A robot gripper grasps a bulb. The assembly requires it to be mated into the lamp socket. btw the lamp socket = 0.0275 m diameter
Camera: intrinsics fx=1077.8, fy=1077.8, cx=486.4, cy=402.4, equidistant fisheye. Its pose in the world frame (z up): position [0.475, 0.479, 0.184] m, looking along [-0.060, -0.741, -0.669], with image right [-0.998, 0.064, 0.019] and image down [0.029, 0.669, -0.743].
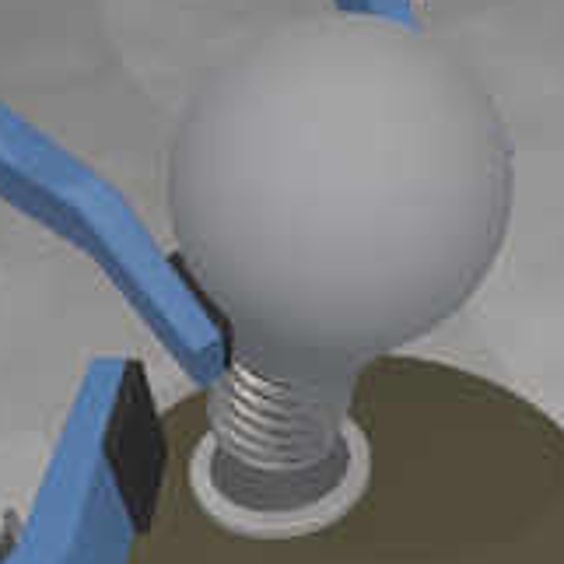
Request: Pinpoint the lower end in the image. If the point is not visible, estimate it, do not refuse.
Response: (272, 419)
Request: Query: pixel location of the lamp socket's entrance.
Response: (279, 459)
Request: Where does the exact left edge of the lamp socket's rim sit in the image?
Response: (209, 470)
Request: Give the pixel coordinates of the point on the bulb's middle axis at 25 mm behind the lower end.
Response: (297, 329)
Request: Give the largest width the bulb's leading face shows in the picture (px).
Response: 125
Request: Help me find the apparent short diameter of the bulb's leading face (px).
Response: 97
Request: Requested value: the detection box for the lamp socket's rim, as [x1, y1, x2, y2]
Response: [209, 411, 349, 512]
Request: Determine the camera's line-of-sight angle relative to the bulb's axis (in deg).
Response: 40
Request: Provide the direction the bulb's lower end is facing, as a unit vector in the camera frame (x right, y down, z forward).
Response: [-0.32, 0.63, 0.71]
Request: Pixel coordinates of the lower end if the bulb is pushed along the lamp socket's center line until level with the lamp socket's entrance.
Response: (278, 459)
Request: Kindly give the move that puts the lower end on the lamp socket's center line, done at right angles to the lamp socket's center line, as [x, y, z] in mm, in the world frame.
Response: [-0.1, 0.1, 0.0]
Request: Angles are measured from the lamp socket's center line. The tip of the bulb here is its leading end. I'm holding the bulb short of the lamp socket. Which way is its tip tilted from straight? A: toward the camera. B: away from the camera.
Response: B
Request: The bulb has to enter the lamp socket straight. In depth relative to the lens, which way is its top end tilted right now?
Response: Toward the lens
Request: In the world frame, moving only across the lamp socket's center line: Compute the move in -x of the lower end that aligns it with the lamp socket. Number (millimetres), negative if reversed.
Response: 0.1
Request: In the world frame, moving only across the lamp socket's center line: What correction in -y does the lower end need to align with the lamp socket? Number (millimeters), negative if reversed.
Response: -0.1
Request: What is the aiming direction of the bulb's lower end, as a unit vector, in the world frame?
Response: [0.29, -0.13, -0.95]
